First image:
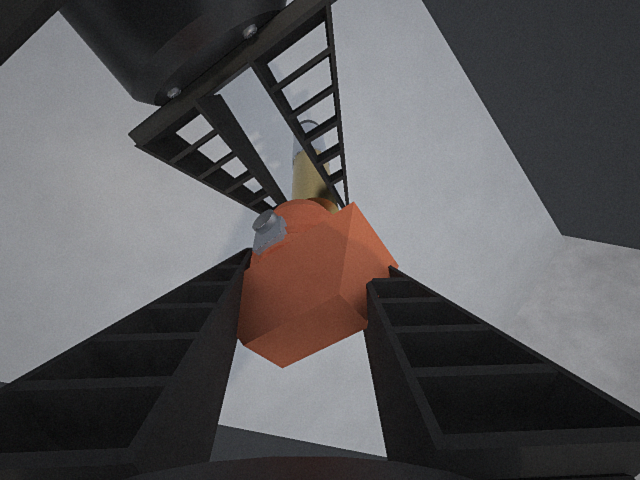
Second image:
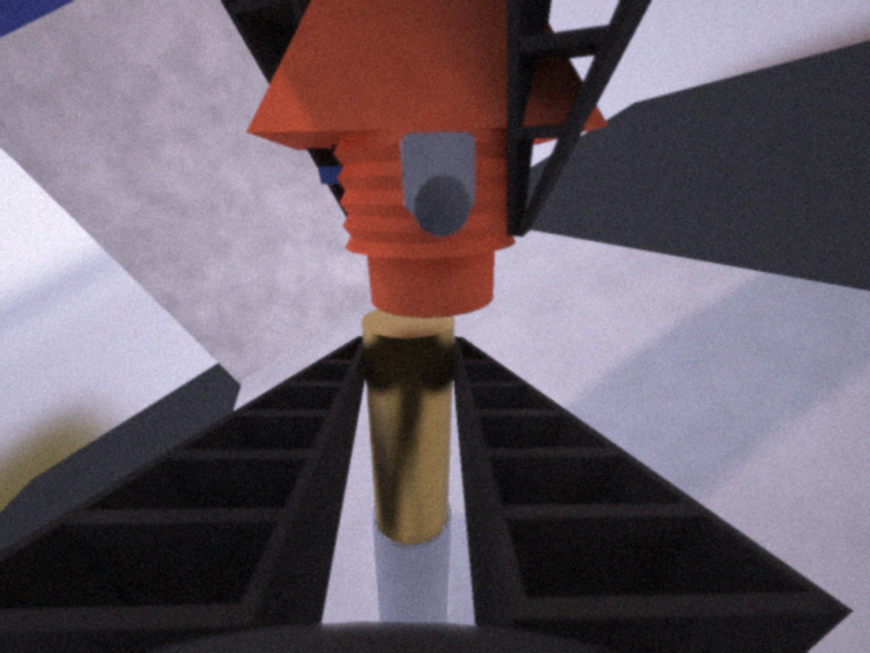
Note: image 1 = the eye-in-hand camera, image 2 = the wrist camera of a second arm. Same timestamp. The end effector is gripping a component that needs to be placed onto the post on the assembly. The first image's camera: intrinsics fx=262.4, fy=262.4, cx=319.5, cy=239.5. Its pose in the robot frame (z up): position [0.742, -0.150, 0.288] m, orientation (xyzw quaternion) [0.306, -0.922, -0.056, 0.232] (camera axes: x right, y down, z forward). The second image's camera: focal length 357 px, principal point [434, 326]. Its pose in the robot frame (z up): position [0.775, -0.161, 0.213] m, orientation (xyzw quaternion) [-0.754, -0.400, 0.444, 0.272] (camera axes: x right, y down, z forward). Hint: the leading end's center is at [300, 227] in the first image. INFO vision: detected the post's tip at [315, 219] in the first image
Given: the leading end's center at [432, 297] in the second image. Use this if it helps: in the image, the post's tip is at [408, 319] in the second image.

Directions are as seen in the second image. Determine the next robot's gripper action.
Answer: Swing the component's tail end 2.4° to the right, pivoting on its leading end. Shift the component 5.7 mm to the left and 4.3 mm away from the viewer. Then push it straight on.
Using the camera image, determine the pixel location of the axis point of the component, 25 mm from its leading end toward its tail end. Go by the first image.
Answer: [302, 265]
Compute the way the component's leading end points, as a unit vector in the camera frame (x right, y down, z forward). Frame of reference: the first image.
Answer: [-0.10, -0.59, 0.80]
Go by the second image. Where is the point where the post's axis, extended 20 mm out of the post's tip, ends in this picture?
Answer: [407, 238]
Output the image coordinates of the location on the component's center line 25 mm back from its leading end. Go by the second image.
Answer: [428, 181]
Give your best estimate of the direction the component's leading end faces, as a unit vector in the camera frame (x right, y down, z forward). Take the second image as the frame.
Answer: [0.03, 0.93, 0.37]
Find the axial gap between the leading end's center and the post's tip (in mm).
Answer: 7.1
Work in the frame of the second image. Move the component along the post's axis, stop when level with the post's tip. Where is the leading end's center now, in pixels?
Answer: [432, 325]
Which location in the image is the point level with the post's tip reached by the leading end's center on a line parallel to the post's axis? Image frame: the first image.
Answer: [300, 218]
